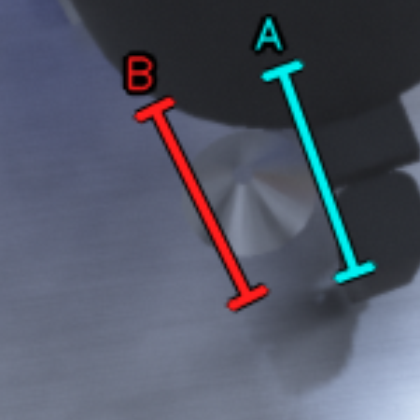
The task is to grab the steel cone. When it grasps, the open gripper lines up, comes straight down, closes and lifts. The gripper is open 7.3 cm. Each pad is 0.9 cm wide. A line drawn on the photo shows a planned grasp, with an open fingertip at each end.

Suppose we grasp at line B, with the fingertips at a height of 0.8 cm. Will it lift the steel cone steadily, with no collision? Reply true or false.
false
